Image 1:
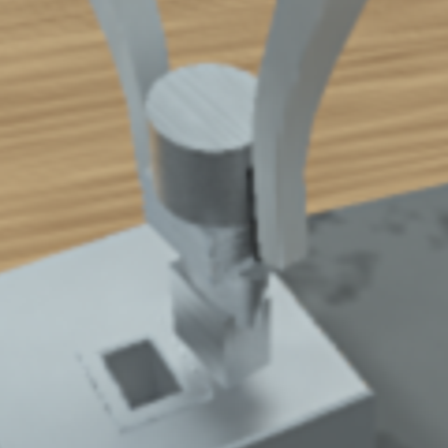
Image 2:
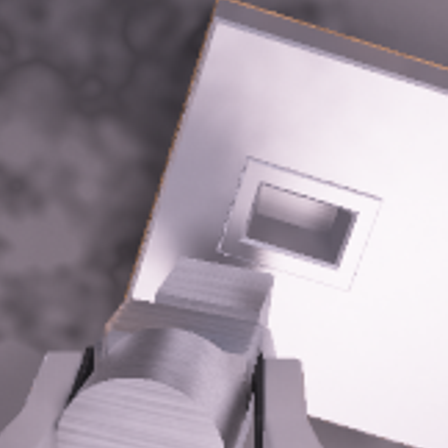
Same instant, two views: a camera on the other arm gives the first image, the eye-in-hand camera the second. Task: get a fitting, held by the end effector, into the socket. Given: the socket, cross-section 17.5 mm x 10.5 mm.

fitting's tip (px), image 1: [221, 350]
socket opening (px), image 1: [141, 369]
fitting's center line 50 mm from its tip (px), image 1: [212, 155]
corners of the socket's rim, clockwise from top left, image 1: [100, 352], [148, 334], [183, 387], [133, 407]
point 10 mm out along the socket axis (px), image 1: [134, 331]
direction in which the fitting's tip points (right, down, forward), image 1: [0.03, 0.68, 0.73]
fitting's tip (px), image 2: [224, 290]
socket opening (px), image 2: [299, 226]
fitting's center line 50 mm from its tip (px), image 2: [159, 415]
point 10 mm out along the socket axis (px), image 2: [301, 245]
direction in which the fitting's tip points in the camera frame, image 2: [0.18, -0.19, 0.96]
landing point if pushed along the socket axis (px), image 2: [225, 276]
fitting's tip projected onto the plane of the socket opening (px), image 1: [224, 376]

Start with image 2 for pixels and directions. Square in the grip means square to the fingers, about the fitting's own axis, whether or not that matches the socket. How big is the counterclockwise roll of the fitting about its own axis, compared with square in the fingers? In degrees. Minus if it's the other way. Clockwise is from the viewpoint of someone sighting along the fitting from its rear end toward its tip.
-7

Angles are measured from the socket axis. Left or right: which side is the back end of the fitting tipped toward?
Left

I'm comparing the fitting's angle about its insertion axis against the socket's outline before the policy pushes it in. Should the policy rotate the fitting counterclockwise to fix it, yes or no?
No.

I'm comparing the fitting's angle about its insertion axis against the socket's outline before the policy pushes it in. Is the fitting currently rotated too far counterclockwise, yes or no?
Yes.

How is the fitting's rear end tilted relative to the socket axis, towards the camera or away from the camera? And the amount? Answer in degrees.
towards, 4°

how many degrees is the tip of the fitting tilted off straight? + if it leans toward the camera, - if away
-4°

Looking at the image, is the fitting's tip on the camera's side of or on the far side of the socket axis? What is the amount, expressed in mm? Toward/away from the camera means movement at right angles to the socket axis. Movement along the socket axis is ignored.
far side, 9 mm

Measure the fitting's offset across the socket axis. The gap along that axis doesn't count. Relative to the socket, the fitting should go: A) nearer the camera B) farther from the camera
A

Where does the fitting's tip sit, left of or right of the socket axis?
left

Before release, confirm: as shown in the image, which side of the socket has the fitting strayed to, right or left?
Left

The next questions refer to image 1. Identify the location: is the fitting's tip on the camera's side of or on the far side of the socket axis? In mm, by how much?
camera's side, 5 mm

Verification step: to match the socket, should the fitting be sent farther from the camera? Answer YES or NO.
YES

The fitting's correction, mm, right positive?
-16 mm

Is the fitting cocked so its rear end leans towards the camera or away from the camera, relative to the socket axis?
towards

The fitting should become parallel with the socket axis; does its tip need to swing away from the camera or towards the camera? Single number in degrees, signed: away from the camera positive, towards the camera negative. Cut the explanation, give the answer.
-9
